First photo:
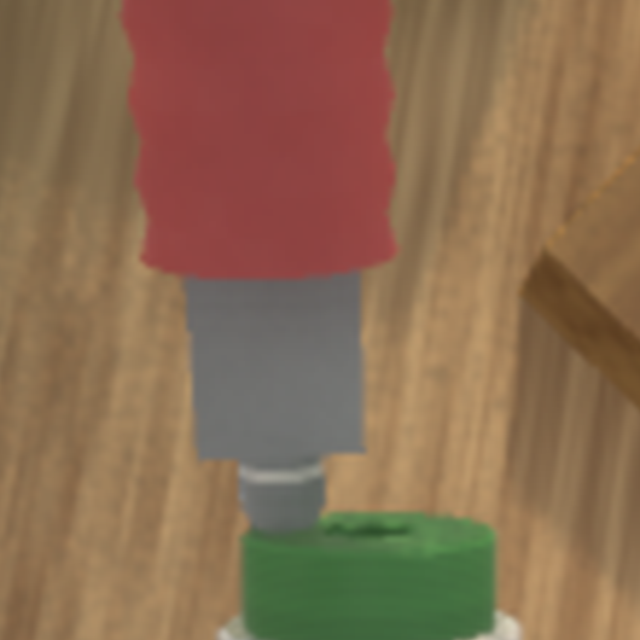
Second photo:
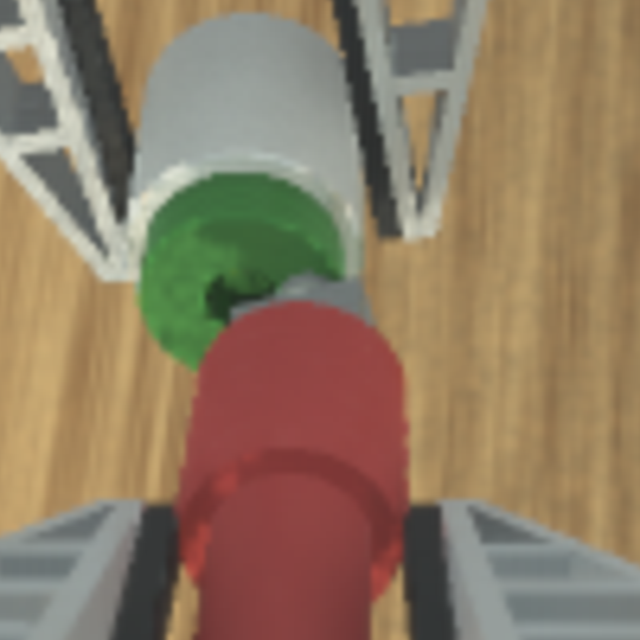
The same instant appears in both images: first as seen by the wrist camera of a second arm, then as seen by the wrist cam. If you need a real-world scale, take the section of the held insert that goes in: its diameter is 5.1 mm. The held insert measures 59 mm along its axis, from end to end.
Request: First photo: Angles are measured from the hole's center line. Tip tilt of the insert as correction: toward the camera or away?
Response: As correction, the tip should be tilted 10° toward the camera.
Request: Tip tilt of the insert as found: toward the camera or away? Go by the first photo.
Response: As found, the tip is tilted 10° away from the camera.
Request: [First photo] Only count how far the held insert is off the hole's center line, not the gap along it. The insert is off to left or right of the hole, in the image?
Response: Left
